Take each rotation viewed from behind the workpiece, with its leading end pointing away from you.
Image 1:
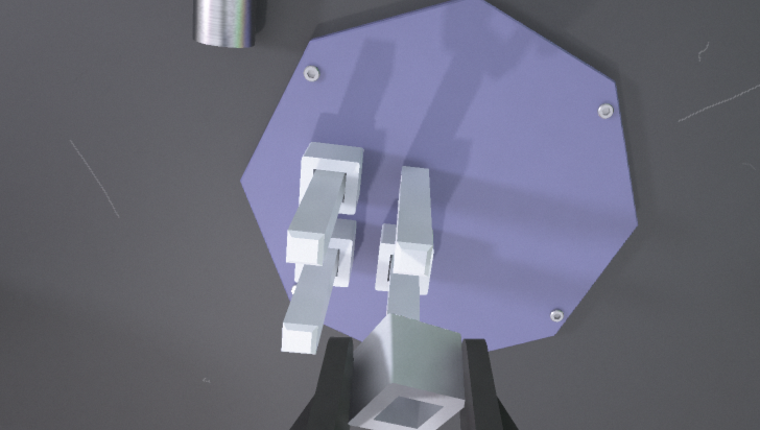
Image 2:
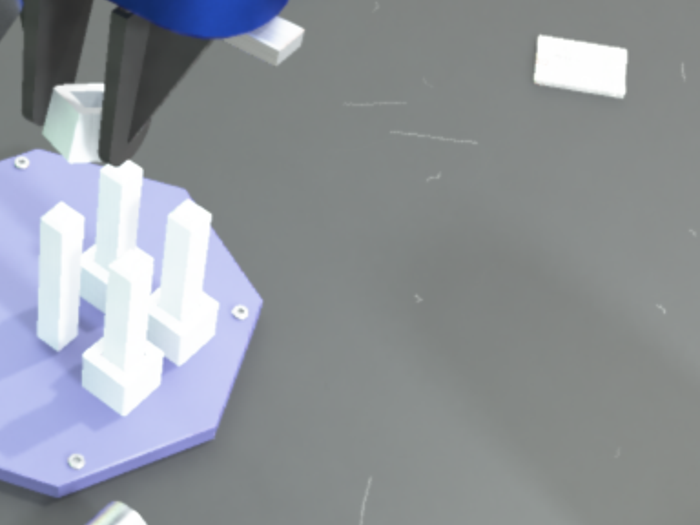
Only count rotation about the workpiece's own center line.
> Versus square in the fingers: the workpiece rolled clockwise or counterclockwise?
clockwise
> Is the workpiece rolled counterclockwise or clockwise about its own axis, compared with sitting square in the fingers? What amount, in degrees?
30 deg clockwise
